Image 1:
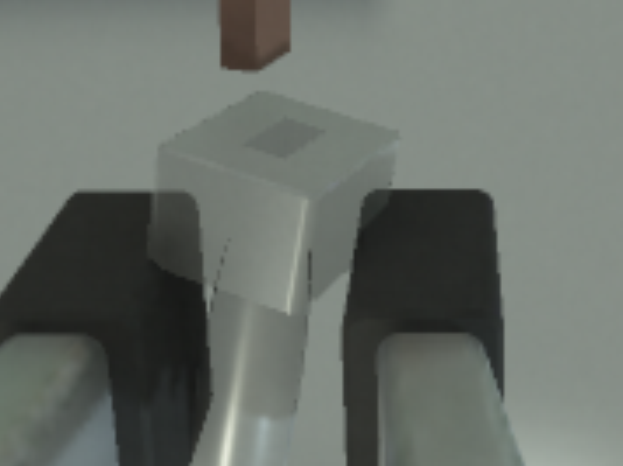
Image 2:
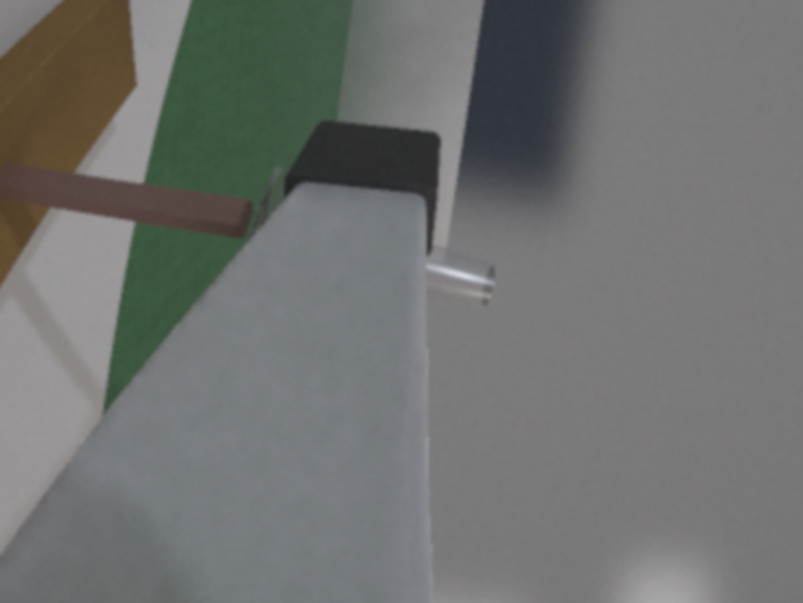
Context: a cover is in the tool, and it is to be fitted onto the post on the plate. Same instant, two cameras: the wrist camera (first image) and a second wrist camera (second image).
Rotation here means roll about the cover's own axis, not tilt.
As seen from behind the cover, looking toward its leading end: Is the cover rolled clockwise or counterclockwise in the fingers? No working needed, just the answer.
Counterclockwise
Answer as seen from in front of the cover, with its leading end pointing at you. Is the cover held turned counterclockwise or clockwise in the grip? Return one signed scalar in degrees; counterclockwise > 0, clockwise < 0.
-20
